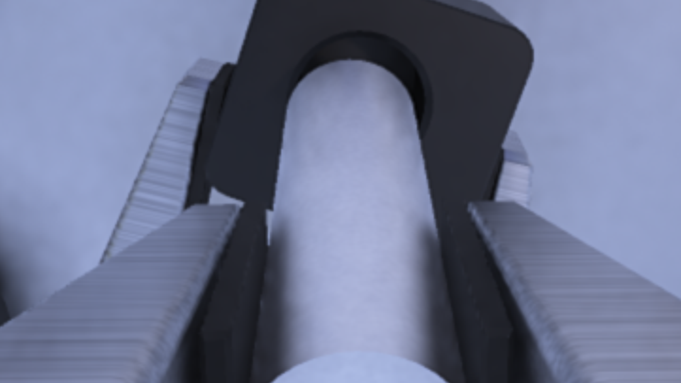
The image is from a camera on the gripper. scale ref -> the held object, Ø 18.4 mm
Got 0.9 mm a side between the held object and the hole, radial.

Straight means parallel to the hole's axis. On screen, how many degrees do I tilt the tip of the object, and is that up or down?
10°, down
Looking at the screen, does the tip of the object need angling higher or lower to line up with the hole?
Lower
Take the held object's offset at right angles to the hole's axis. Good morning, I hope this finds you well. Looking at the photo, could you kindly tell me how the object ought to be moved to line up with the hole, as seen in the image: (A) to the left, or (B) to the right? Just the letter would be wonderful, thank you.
B
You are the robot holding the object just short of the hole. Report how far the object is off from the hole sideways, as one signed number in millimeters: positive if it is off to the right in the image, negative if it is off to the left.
-1 mm
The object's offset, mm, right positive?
-1 mm
